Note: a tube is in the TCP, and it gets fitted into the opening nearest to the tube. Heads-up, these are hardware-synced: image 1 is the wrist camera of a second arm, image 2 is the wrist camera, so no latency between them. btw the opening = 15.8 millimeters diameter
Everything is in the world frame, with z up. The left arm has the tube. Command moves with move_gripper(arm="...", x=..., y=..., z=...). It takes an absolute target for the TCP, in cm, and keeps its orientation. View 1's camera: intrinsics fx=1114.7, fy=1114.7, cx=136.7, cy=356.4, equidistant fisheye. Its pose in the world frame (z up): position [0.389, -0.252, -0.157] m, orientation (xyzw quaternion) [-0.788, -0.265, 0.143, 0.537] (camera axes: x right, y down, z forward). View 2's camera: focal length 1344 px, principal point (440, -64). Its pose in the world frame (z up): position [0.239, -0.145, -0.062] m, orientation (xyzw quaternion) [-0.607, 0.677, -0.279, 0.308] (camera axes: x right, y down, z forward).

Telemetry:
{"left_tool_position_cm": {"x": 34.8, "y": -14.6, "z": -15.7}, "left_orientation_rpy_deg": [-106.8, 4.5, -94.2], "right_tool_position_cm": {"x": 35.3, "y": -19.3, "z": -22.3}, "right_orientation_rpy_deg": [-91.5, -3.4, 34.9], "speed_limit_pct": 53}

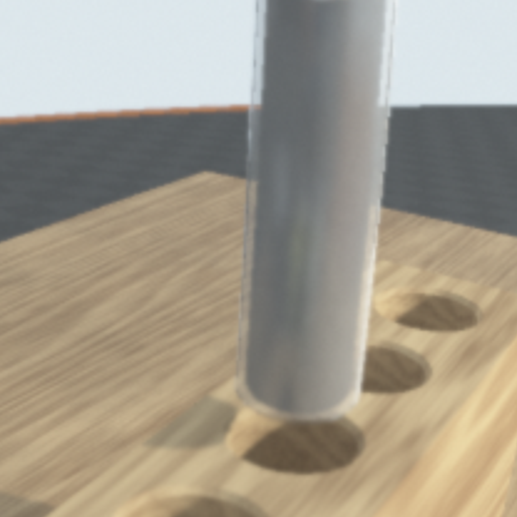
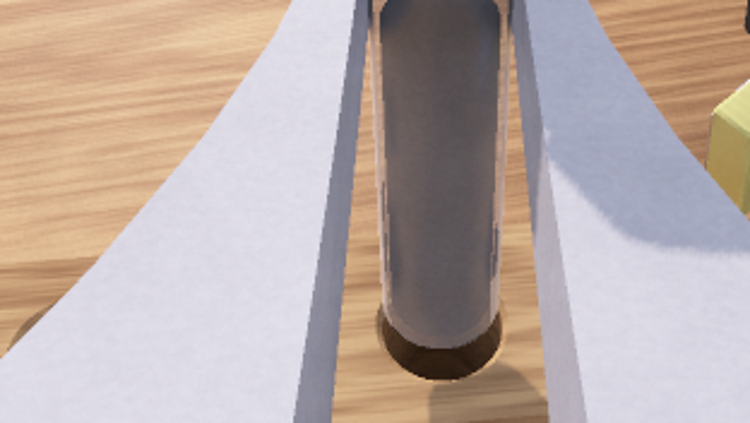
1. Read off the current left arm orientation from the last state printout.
[-106.8, 4.5, -94.2]

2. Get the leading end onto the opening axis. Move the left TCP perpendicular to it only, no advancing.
move_gripper(arm="left", x=34.8, y=-14.6, z=-15.7)
